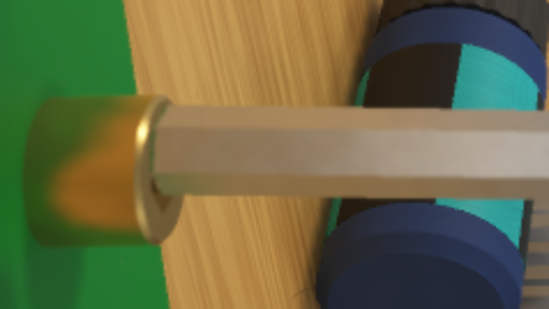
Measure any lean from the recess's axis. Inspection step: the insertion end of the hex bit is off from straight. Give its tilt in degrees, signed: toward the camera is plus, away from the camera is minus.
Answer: 2°
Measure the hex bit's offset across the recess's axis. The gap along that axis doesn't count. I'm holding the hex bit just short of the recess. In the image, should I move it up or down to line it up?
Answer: down
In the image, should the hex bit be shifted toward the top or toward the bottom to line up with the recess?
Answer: Toward the bottom
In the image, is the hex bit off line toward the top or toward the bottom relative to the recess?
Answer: Toward the top
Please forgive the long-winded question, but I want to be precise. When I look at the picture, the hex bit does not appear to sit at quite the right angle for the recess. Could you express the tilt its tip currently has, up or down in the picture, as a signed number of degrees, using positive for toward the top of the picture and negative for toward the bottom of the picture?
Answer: +2°
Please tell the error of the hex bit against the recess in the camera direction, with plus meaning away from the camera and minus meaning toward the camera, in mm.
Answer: -11.2 mm
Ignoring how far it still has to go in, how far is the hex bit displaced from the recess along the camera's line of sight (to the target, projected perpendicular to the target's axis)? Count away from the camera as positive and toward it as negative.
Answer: -11.2 mm
